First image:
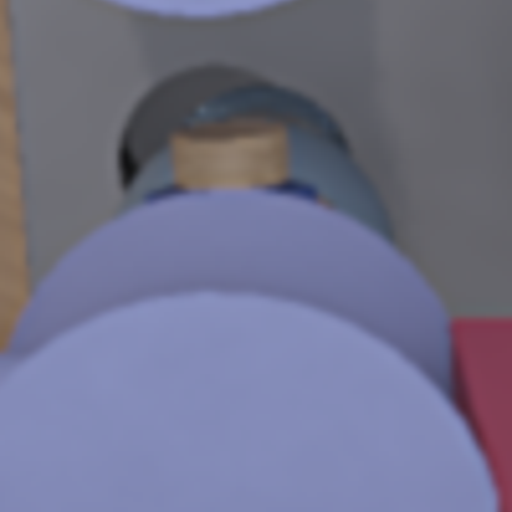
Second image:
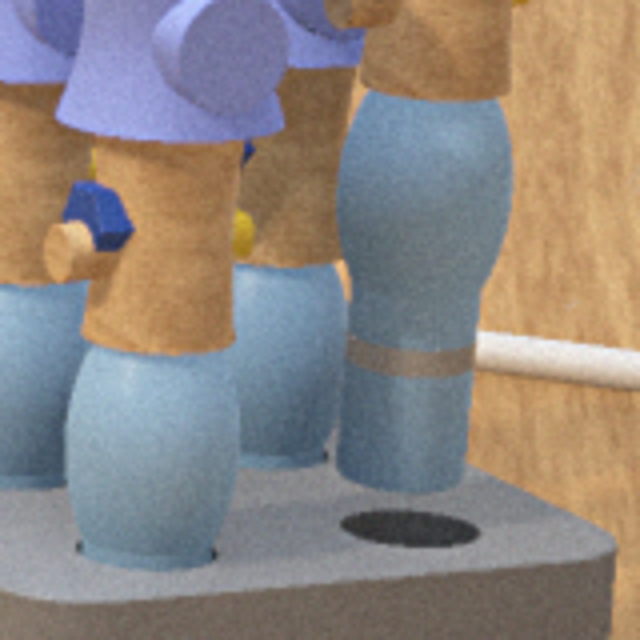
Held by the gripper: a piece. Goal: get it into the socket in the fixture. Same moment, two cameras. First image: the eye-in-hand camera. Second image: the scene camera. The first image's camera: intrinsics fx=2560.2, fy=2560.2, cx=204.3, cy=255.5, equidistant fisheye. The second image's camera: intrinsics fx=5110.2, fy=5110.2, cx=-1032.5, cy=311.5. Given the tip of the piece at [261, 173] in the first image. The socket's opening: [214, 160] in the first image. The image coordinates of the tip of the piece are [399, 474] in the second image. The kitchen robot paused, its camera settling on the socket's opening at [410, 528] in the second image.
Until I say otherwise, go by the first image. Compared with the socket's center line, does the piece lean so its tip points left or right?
Right

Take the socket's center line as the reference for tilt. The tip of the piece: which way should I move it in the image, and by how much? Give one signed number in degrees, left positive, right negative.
3°

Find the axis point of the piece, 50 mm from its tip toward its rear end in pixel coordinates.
[245, 328]

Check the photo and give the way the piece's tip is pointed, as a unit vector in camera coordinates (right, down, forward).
[0.04, -0.21, 0.98]

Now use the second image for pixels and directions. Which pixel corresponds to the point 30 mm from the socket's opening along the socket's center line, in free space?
[427, 271]

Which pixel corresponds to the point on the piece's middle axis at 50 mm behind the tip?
[437, 47]

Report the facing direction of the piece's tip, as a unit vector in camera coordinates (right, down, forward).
[0.00, 0.96, 0.29]

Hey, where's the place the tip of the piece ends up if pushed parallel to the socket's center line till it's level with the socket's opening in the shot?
[396, 520]

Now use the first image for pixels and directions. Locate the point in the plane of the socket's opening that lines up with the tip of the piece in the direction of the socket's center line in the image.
[259, 161]

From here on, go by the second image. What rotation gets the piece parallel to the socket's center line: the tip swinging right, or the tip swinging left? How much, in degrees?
Right, 1 deg
